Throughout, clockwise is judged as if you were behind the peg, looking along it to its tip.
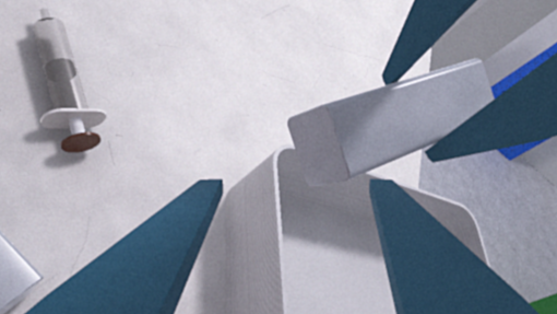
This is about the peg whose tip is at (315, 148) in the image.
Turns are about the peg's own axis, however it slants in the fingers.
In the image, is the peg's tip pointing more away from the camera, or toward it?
Toward

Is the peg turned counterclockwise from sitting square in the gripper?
Yes

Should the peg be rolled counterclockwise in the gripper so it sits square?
No
